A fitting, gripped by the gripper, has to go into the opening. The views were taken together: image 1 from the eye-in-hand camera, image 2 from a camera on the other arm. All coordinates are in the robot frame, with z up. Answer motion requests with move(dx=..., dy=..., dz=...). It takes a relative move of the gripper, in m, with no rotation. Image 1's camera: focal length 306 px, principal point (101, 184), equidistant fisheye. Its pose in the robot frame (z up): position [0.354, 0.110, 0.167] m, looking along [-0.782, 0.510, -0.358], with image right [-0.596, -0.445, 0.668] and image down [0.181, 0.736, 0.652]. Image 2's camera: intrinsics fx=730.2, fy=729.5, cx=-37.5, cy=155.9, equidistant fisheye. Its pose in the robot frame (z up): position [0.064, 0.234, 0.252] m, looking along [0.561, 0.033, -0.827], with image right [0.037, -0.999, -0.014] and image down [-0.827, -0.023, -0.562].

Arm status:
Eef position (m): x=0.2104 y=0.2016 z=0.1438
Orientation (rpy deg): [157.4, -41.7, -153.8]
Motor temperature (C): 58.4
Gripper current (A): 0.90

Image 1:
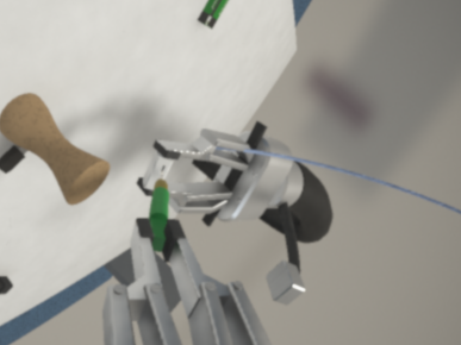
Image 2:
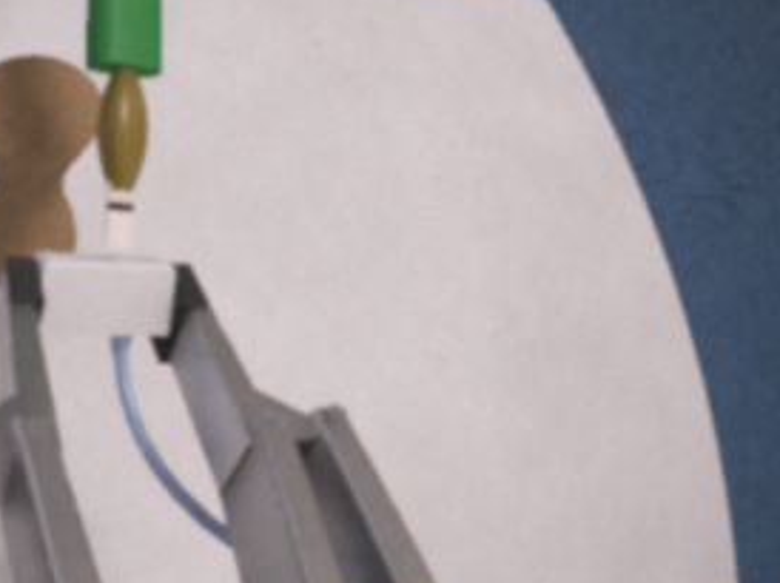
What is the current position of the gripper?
x=0.2104 y=0.2016 z=0.1438
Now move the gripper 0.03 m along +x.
move(dx=0.0300, dy=0.0000, dz=0.0000)
